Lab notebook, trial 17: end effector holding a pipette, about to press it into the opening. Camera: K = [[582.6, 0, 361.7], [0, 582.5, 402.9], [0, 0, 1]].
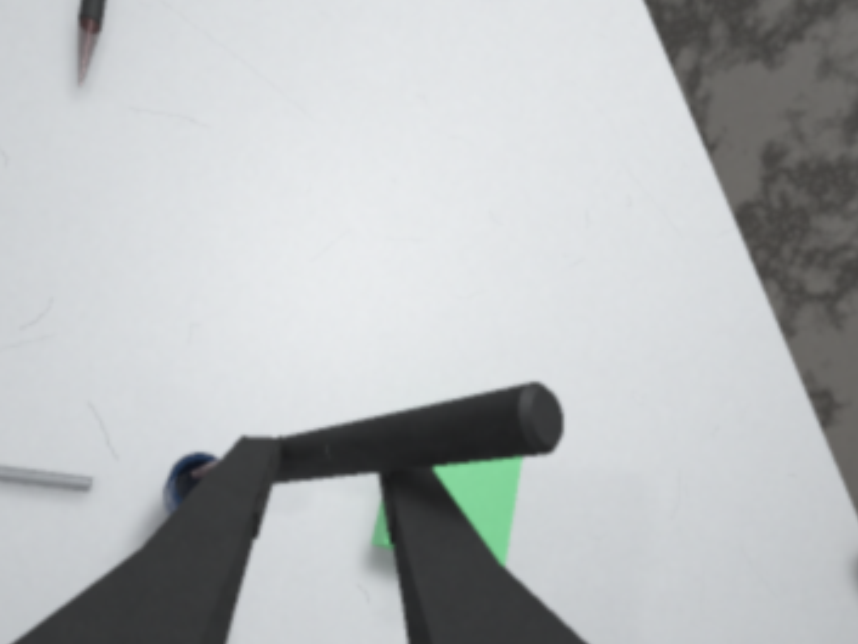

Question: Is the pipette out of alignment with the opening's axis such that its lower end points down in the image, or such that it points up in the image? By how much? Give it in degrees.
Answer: 1.0 deg up

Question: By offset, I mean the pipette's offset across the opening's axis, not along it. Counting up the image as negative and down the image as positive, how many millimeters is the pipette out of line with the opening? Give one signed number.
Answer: -1 mm

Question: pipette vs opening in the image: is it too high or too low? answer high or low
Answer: high

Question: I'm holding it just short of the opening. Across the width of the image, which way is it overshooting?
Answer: To the left.

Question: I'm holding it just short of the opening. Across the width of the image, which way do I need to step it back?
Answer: To the right.

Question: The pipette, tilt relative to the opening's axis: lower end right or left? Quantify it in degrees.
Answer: 22.8 deg left

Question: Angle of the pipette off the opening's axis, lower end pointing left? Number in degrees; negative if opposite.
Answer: 22.8

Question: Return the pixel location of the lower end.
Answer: [195, 474]

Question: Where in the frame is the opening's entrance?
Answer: [199, 482]

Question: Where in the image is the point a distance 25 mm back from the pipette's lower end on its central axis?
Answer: [246, 465]

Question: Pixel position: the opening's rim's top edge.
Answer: [200, 459]

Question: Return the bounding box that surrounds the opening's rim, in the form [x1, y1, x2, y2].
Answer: [175, 459, 223, 505]

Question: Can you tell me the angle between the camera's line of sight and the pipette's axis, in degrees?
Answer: 25.0

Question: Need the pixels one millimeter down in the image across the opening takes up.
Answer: 3.8

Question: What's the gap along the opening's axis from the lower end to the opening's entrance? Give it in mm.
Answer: Can't tell exactly when looking along the axis: about 4 to 21 mm. A side view would settle it.

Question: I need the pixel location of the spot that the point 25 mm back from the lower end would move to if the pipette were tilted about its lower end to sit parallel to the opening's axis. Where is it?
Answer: [200, 460]

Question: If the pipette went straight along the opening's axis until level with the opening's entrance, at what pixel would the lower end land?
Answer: [194, 478]

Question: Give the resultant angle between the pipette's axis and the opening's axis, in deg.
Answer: 22.8
